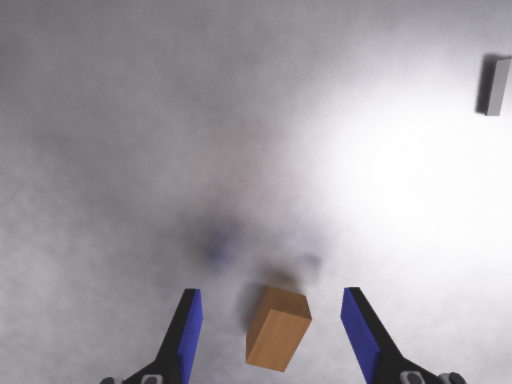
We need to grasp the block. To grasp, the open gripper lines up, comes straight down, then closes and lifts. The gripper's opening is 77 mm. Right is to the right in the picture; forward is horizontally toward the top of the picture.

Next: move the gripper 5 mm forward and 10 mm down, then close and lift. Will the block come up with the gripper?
No.
